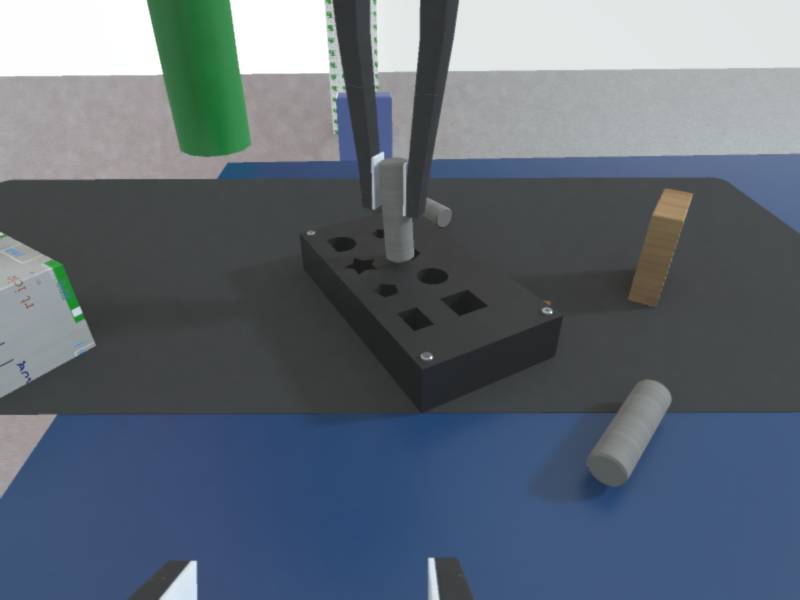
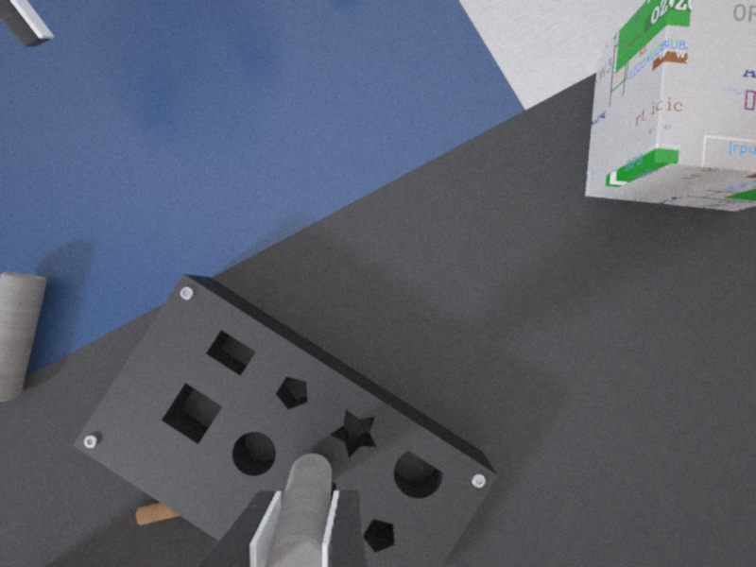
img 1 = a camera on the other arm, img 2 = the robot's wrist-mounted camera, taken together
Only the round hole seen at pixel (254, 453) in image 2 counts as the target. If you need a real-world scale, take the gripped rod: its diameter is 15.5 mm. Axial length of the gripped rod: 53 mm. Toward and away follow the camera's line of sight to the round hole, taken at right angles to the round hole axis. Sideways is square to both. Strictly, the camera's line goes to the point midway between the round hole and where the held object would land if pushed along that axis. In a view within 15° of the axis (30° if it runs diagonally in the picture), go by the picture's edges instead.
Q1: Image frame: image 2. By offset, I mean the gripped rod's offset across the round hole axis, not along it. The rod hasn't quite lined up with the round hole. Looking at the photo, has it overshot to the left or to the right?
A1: It has overshot to the right.
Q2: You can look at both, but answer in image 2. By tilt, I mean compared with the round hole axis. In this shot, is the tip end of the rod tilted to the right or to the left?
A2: It's tilted to the left.
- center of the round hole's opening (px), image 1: (432, 276)
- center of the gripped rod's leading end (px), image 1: (400, 257)
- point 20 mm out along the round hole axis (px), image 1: (433, 242)
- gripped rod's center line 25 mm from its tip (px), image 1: (397, 214)
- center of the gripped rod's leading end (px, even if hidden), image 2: (311, 472)
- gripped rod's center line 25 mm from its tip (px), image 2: (305, 507)
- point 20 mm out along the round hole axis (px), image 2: (236, 475)
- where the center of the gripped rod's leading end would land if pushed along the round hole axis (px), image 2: (312, 469)
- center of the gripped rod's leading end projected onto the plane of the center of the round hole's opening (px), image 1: (400, 261)
